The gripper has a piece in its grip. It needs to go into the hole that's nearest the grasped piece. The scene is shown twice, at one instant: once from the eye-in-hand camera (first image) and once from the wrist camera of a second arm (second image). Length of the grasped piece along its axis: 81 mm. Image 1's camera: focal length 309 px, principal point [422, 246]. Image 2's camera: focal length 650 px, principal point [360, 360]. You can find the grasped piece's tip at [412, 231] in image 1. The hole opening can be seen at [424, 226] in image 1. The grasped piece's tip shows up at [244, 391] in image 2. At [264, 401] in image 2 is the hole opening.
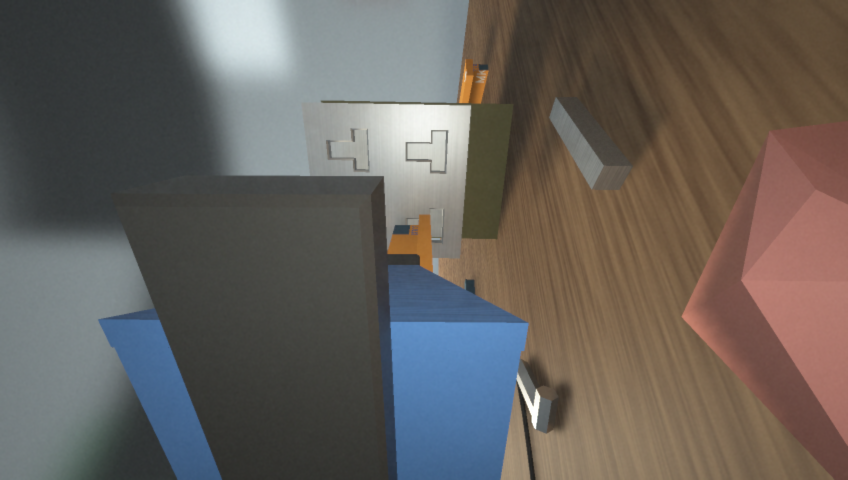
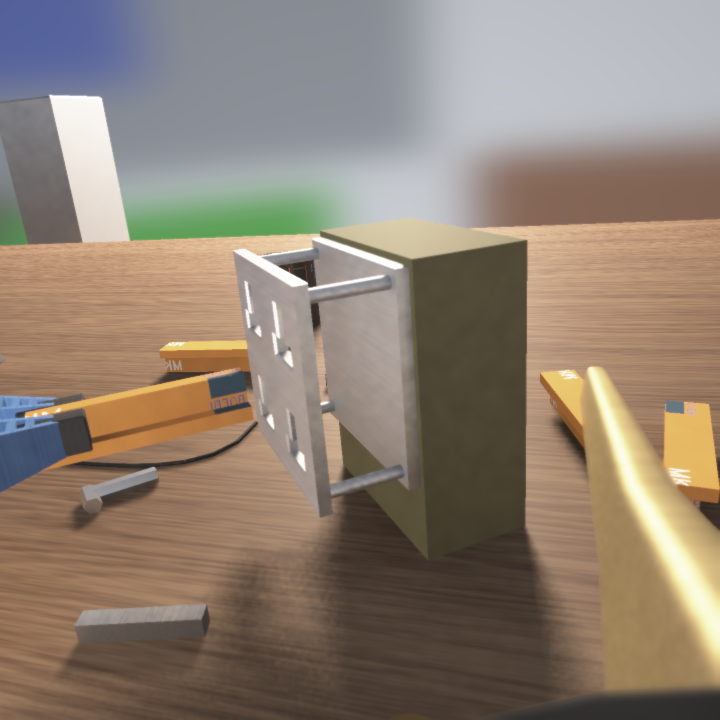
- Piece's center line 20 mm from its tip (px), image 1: [411, 245]
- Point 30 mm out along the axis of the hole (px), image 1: [424, 247]
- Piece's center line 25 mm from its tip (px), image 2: [183, 404]
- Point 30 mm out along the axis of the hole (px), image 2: [192, 418]
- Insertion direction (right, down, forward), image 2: [0.92, -0.20, 0.35]
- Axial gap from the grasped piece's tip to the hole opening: 0.0073 m
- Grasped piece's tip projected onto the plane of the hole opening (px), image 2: [262, 387]
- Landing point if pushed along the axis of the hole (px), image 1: [413, 226]

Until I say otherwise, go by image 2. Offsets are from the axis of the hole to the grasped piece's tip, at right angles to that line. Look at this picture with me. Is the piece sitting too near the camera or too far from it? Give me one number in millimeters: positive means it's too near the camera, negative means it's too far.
+2.2 mm

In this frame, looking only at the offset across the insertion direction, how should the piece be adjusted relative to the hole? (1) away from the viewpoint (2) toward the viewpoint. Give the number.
1

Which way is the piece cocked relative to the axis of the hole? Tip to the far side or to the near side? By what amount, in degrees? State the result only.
0 degrees

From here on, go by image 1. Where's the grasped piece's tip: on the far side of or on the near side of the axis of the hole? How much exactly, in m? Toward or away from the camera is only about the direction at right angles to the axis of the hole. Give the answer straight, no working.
Far side, 0.0005 m

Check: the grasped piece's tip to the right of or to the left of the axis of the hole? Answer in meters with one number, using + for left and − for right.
0.0065
